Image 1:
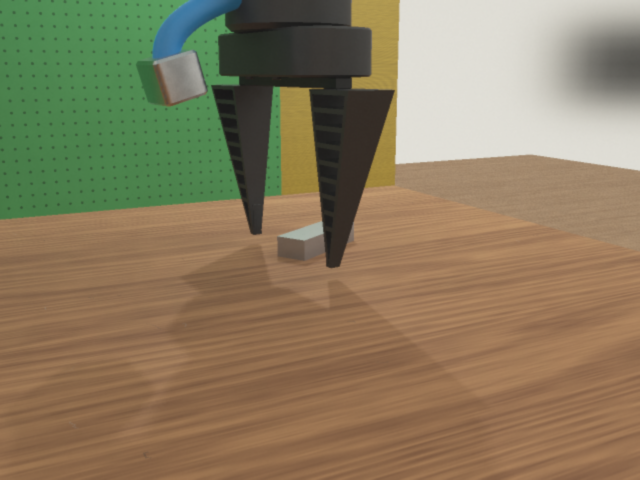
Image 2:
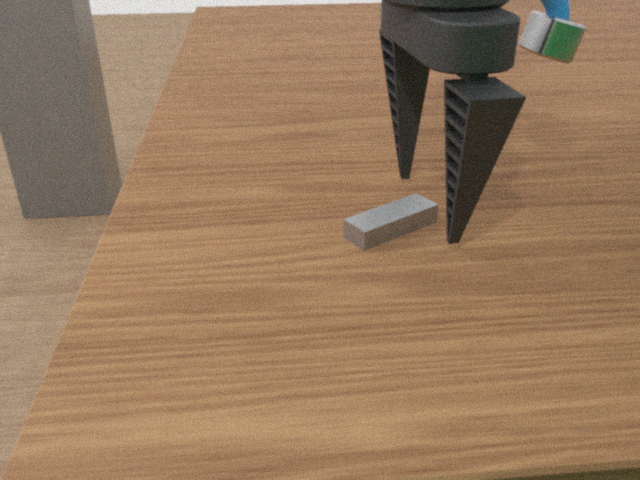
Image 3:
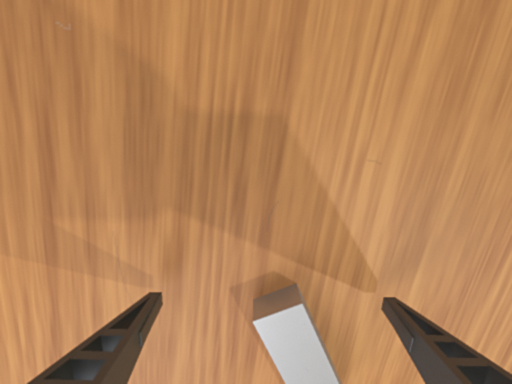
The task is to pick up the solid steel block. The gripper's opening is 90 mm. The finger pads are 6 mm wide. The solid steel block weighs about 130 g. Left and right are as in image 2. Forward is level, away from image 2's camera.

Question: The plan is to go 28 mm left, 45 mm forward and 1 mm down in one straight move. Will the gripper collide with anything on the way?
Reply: Yes.
